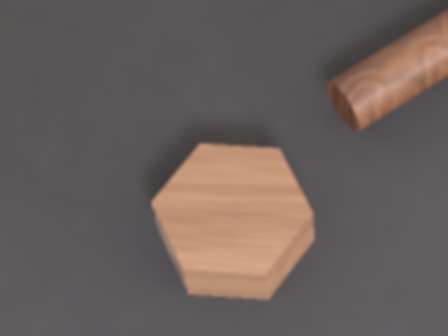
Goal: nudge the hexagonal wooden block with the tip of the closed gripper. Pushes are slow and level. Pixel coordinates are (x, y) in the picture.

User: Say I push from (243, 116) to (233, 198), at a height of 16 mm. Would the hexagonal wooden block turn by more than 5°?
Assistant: No.

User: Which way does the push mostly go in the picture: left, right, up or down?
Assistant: down
